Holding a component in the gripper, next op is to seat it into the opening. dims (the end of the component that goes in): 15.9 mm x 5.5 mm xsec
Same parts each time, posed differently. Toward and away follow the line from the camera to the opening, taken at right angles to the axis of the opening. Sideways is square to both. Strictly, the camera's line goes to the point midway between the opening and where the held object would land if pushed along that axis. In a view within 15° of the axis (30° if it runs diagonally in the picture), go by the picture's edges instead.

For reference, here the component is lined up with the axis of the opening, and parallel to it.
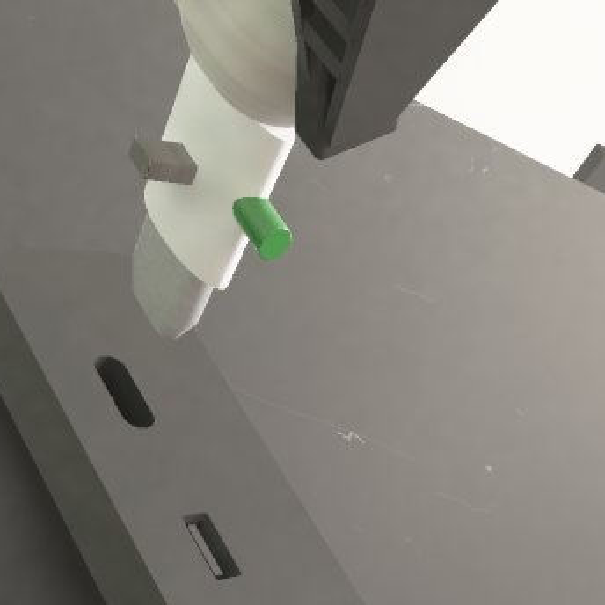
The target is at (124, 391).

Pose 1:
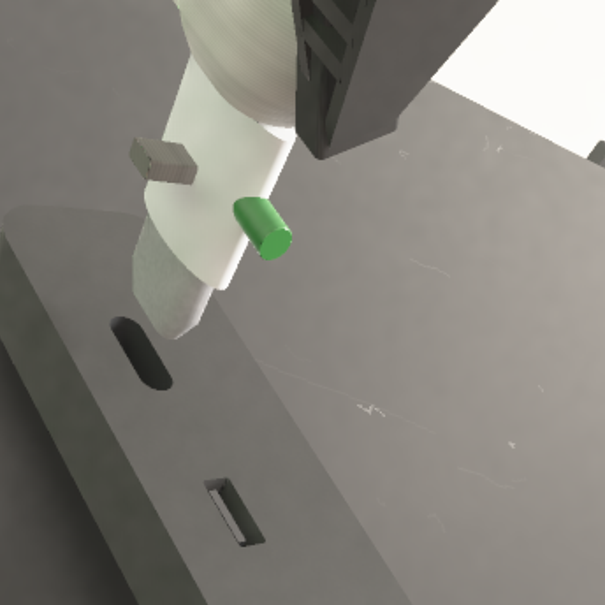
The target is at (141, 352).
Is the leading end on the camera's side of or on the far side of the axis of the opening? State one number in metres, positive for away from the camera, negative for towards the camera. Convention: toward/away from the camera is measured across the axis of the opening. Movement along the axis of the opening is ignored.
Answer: 0.0000
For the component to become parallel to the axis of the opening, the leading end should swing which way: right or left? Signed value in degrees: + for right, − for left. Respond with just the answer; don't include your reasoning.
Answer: 0
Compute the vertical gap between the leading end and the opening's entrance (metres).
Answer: 0.0079

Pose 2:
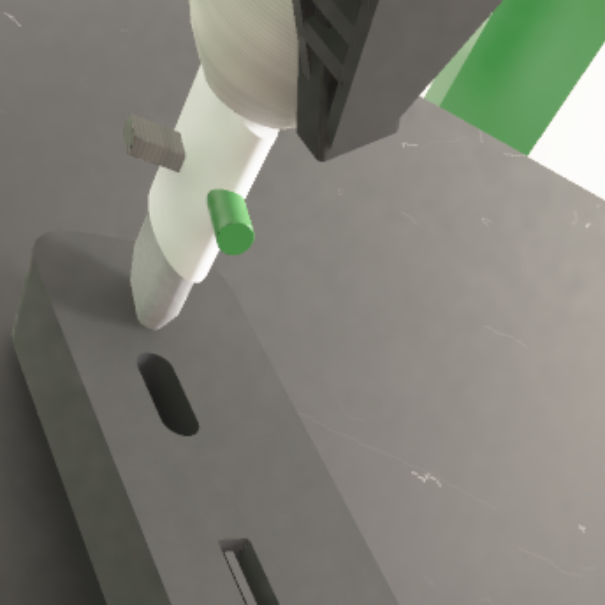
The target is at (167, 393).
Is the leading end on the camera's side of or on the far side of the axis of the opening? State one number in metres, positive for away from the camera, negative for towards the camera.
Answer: 0.0172
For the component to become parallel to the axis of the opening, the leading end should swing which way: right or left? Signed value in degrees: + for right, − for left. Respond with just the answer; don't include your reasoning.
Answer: 3
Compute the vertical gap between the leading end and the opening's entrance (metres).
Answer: 0.0008

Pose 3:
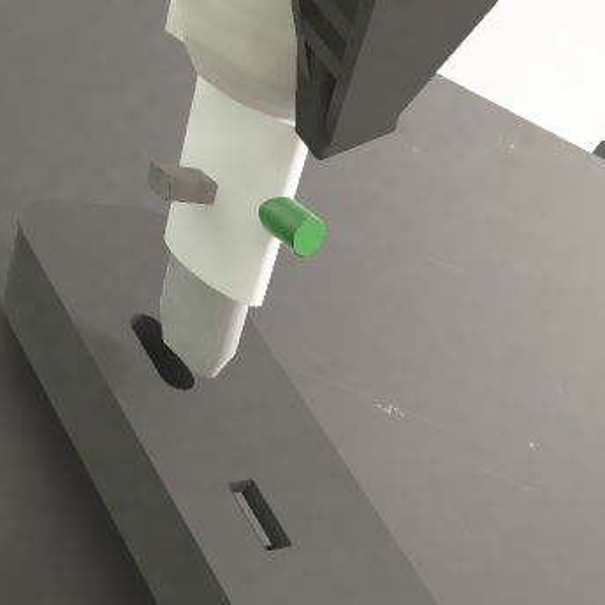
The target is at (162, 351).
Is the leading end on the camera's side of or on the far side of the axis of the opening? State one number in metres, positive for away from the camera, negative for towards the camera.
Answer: -0.0056
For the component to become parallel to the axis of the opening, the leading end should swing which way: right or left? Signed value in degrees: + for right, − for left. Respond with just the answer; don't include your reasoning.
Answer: -9
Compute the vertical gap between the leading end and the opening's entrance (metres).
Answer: 0.0055

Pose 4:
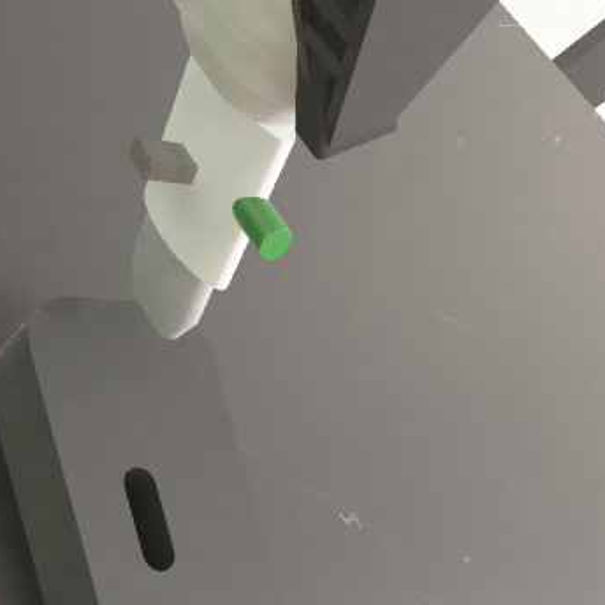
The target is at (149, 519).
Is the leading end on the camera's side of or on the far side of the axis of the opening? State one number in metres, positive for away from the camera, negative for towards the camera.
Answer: 0.0193
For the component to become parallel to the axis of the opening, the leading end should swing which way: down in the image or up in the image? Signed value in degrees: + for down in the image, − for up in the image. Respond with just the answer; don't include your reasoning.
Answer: -23
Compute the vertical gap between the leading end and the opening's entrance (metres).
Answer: 0.0060

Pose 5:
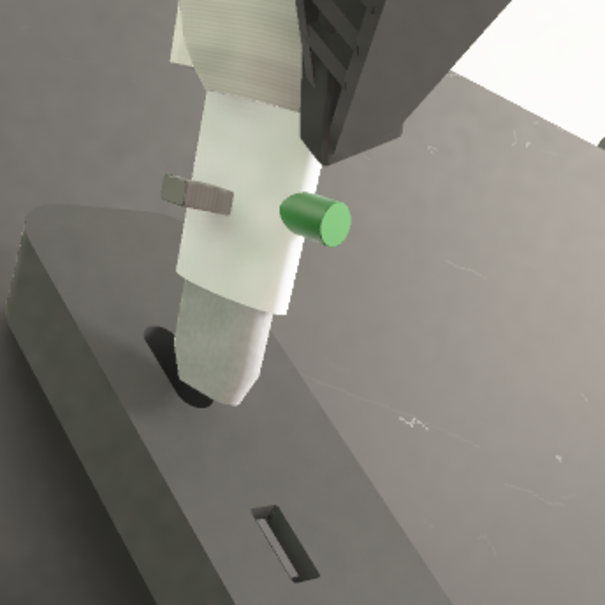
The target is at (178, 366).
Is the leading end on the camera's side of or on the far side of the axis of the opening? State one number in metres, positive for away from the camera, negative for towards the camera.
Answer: -0.0061
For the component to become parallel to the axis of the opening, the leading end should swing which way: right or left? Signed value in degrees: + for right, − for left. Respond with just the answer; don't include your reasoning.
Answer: -14
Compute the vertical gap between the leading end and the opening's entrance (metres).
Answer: 0.0033

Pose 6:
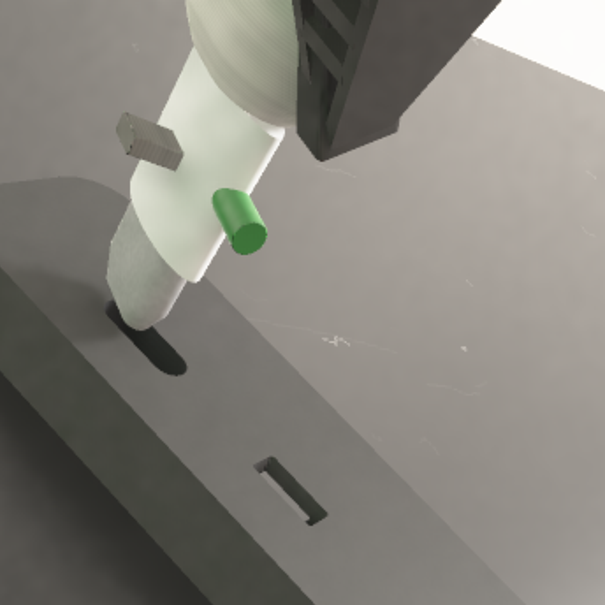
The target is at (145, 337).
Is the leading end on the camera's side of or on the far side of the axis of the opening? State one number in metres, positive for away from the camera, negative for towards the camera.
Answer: 0.0030
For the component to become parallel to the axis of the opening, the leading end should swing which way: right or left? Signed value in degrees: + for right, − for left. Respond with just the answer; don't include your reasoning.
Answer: 7
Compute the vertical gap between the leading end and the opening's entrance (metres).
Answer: 0.0021
